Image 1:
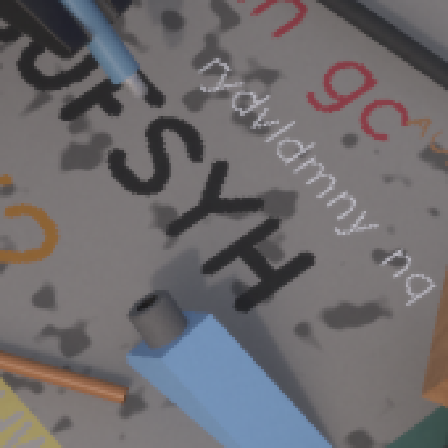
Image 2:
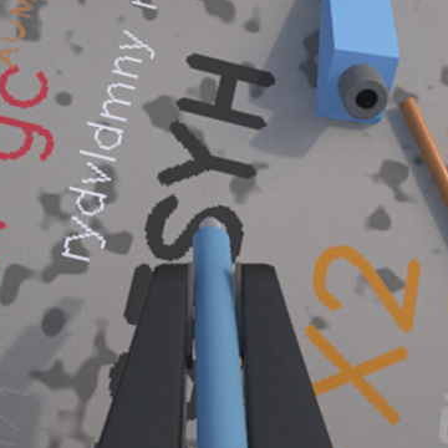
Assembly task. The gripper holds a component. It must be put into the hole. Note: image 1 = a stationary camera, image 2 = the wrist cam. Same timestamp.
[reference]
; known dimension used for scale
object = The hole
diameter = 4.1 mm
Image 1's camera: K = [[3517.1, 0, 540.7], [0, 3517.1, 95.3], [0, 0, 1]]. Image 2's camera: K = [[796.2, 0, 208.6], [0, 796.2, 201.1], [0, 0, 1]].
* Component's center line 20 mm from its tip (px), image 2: (214, 301)
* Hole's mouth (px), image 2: (366, 99)
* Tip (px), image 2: (209, 223)
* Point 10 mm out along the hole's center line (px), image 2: (377, 122)
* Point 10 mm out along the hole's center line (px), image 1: (117, 260)
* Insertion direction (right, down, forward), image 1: [0.50, 0.80, 0.34]
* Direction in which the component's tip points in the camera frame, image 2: [-0.03, -0.55, 0.83]

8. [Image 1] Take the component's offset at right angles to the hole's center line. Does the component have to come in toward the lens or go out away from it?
in

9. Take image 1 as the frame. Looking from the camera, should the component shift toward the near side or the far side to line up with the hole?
Near side
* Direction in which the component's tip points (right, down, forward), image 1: [0.53, 0.79, 0.31]
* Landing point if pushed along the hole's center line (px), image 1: (215, 204)
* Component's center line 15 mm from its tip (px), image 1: (95, 32)

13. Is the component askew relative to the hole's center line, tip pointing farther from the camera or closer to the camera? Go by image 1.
Closer
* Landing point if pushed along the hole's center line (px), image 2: (206, 151)
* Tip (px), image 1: (141, 95)
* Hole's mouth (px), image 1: (147, 302)

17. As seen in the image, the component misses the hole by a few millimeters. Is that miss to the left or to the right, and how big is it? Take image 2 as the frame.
To the left, 32 mm

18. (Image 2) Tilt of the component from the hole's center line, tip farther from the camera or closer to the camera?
Closer

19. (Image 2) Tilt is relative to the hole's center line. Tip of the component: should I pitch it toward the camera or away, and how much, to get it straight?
Away, 2.4°
